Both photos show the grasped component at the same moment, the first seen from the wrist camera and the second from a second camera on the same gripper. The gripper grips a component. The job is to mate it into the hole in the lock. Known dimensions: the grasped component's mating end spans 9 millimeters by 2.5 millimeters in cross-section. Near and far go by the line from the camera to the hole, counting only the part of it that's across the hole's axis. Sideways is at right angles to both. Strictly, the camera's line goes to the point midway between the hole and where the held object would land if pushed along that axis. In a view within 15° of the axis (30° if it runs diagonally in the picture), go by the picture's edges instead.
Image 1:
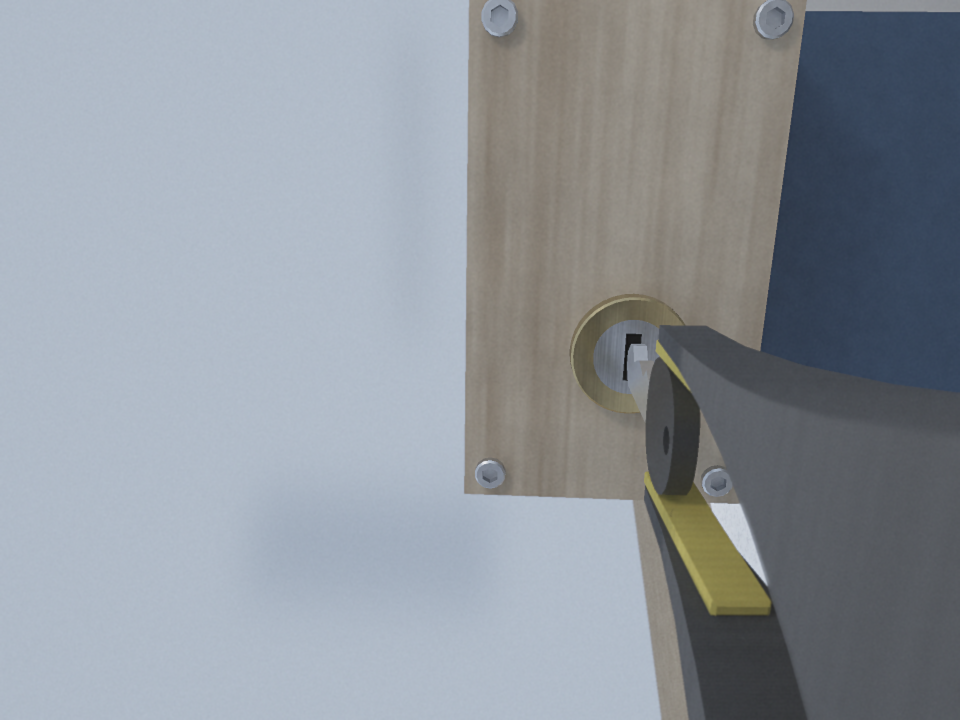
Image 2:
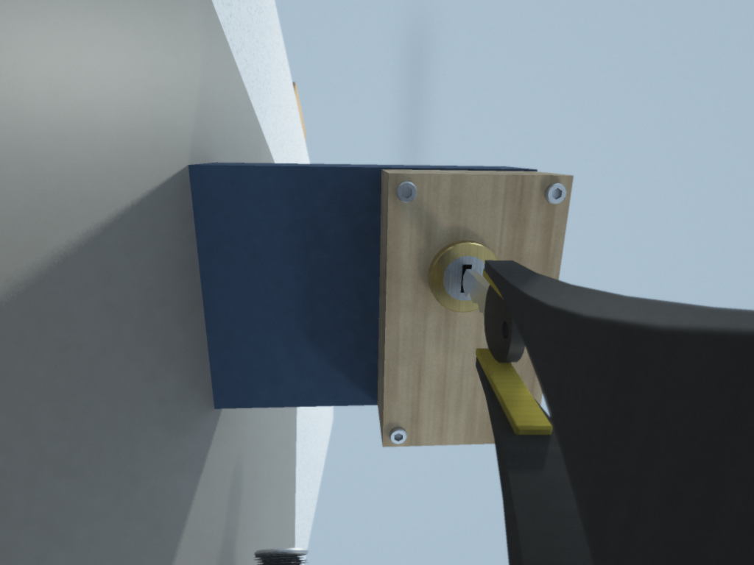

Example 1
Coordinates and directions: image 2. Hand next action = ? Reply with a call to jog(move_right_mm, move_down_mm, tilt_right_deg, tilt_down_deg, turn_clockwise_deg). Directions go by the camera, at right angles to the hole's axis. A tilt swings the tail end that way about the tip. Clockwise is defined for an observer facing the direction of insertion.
jog(0.2, -0.2, 0, 0, 0)
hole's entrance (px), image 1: [632, 357]
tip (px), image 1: [633, 358]
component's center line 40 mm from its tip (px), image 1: [678, 440]
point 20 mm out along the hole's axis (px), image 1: [650, 391]
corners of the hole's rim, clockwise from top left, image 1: [626, 333], [641, 333], [638, 381], [622, 380]
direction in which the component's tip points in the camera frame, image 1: [0.05, -0.29, 0.96]
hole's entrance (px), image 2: [466, 278]
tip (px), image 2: [466, 280]
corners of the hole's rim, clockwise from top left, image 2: [462, 264], [472, 264], [469, 292], [460, 292]
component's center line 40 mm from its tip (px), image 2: [512, 329]
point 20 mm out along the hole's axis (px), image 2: [485, 299]
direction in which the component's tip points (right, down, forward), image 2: [-0.06, -0.29, 0.95]
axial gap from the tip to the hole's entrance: 1.3 mm
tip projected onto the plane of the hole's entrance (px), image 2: [465, 279]
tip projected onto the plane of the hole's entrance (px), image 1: [632, 356]
